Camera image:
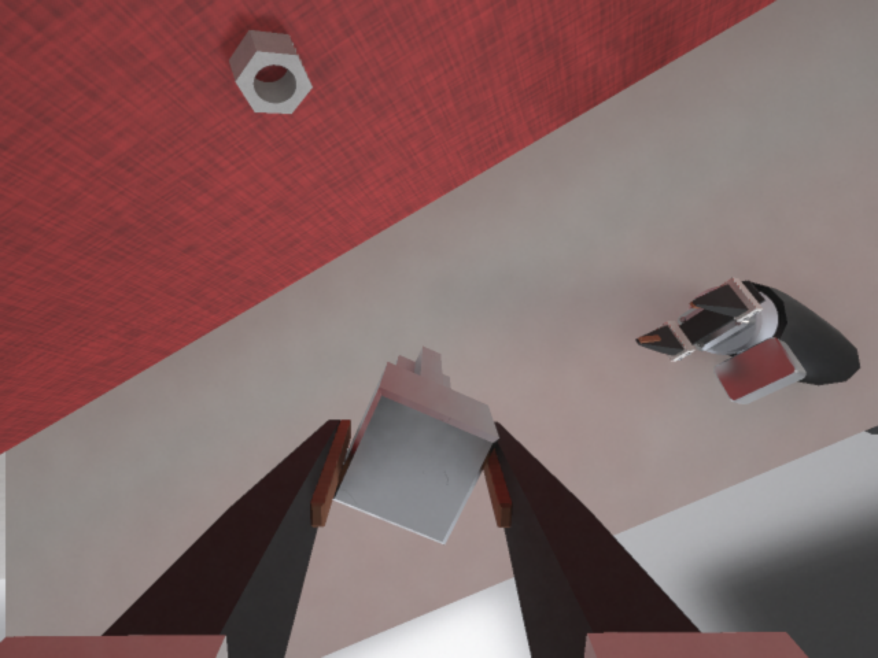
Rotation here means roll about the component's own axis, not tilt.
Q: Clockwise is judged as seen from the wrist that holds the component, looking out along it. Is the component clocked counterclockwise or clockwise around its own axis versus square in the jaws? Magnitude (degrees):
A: Clockwise, 23°

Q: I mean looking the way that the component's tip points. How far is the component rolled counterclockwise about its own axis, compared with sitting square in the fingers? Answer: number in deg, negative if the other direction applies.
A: -23

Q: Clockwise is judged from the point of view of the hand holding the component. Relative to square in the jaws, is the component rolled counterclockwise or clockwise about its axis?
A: Clockwise

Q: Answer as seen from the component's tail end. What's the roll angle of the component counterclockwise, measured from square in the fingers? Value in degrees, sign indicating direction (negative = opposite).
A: -23
